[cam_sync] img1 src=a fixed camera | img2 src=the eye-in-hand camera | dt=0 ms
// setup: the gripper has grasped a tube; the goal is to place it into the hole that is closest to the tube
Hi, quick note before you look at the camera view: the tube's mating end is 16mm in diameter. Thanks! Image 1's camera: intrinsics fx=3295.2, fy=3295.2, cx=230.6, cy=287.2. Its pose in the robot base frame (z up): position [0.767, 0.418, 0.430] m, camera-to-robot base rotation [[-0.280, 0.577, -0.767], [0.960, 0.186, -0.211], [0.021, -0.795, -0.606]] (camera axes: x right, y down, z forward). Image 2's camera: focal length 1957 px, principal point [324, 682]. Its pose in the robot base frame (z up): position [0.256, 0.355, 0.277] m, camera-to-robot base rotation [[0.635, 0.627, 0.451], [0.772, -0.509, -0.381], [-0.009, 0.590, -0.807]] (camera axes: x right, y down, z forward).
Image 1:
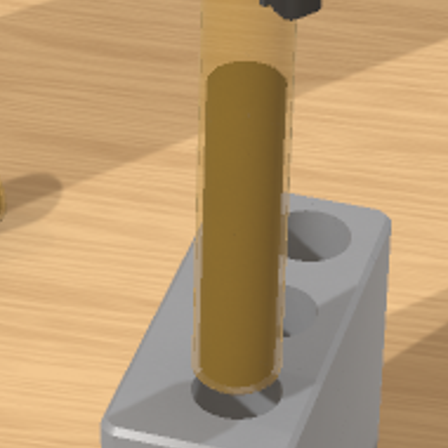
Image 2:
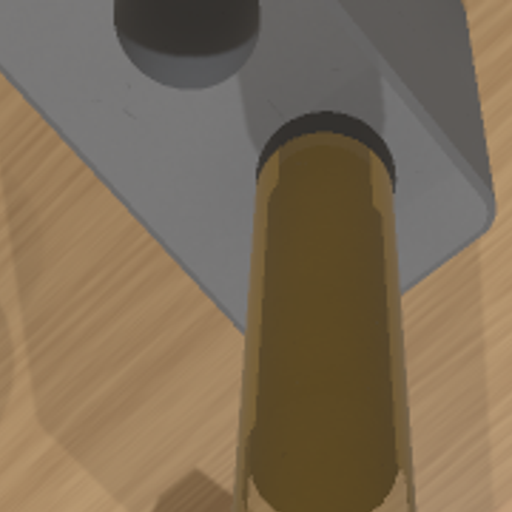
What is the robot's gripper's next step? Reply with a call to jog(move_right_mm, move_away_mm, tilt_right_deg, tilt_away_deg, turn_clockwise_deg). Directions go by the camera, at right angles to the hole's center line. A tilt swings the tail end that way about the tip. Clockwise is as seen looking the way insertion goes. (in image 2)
jog(0.2, -0.1, -1, 0, 0)
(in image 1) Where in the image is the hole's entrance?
[236, 390]
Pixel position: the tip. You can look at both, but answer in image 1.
[236, 369]
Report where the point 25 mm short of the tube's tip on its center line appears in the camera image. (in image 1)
[240, 258]
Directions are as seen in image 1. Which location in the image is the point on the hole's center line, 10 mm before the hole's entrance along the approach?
[238, 346]
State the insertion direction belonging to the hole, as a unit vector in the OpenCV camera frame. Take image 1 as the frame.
[-0.02, 0.79, 0.61]
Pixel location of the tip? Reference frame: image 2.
[324, 196]
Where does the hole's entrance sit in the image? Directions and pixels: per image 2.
[326, 179]
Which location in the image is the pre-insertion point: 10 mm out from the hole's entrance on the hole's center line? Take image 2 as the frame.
[325, 213]
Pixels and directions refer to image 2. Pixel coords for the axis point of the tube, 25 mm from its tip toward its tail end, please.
[324, 288]
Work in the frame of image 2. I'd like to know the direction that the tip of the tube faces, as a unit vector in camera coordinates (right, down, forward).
[0.00, -0.59, 0.81]
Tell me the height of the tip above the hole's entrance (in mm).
4.7
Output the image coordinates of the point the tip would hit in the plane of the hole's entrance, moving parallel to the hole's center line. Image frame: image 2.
[324, 180]
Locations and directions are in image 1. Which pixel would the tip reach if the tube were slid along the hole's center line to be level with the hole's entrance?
[235, 389]
